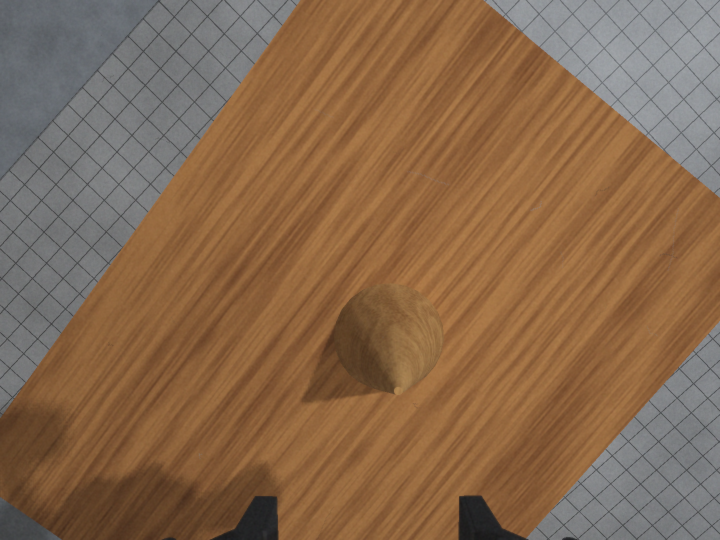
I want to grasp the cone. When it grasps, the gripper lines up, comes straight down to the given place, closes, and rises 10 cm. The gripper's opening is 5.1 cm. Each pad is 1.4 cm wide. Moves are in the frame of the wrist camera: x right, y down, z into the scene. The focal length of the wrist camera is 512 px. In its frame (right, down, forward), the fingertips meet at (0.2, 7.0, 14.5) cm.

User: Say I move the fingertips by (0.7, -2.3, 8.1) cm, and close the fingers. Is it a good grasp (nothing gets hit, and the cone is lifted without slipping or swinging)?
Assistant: Yes.
